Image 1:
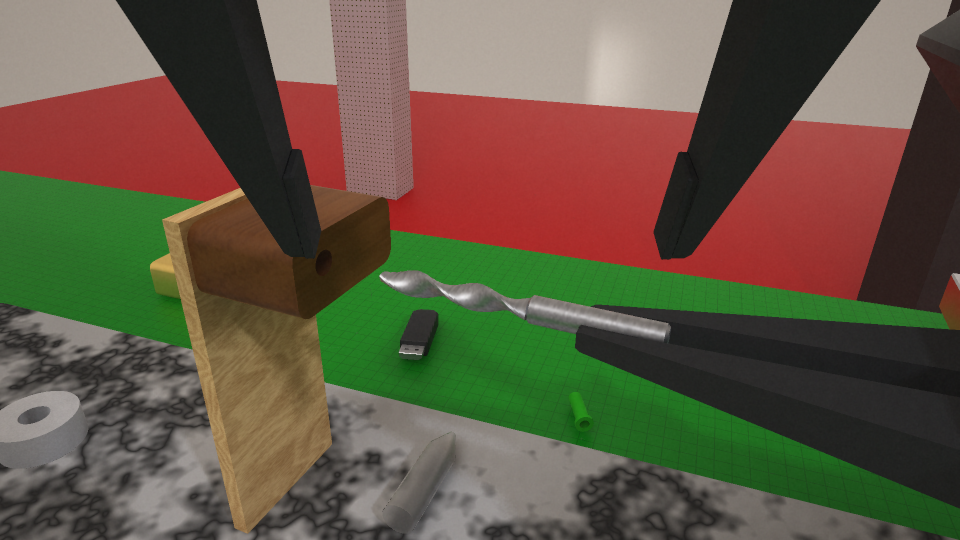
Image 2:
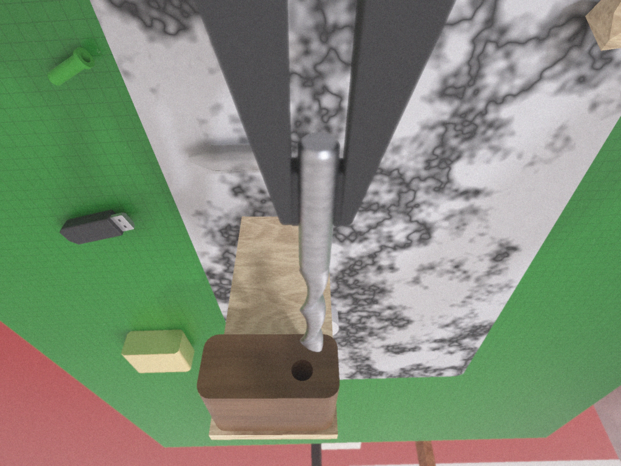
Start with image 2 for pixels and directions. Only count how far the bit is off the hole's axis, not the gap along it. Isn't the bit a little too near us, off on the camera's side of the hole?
Yes
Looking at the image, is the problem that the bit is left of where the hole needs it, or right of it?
It's right of it.
